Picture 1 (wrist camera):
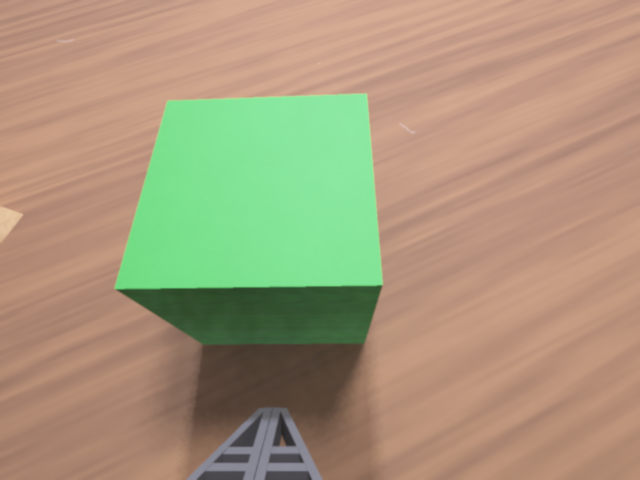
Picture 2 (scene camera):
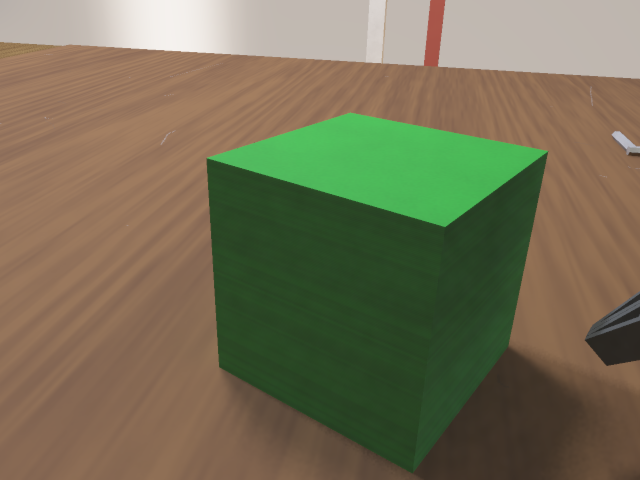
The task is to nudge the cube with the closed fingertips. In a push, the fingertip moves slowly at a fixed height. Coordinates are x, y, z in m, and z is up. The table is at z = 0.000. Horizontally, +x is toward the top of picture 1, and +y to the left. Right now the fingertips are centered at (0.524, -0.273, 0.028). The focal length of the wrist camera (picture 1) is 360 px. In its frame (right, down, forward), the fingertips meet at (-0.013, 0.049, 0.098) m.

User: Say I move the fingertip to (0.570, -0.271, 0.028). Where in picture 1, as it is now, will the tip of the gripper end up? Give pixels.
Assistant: (274, 263)

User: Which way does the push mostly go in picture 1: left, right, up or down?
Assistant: up

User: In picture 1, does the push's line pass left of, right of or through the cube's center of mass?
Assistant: Through it

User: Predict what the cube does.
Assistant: It slides along with almost no turn.

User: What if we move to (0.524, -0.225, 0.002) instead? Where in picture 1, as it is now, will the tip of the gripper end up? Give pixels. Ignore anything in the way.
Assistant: (144, 421)

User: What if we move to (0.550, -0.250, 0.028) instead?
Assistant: (201, 323)
